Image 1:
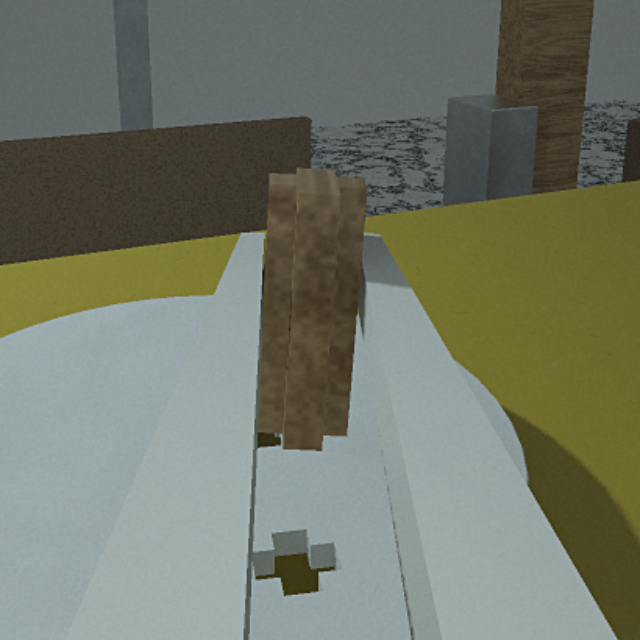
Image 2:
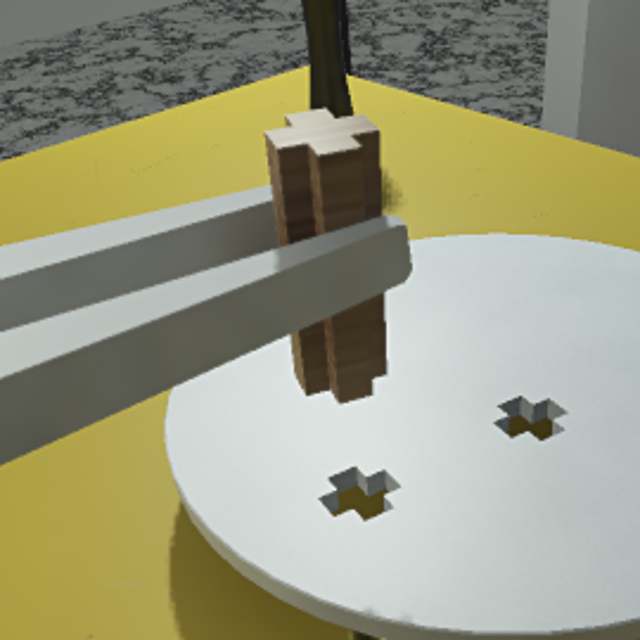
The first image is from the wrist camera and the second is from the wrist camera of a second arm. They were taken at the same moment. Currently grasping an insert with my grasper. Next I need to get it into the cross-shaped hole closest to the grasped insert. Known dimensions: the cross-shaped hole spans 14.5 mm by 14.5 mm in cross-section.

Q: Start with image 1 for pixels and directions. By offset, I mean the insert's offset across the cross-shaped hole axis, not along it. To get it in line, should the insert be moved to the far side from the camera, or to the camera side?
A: To the far side from the camera, 1.4 mm.

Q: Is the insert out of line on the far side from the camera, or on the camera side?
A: On the camera side, 1.4 mm.

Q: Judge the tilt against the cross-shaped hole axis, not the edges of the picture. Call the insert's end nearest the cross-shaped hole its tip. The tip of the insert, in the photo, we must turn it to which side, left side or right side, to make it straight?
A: right

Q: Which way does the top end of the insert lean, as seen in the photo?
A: Right

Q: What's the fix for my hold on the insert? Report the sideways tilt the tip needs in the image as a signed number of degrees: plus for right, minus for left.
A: 3°

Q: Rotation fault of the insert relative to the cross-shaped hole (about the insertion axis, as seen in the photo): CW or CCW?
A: CW

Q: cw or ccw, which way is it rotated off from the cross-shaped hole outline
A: cw

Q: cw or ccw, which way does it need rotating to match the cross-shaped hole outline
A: ccw

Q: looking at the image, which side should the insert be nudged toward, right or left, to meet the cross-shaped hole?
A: left

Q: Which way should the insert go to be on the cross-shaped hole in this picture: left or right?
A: left

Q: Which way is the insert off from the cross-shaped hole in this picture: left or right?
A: right
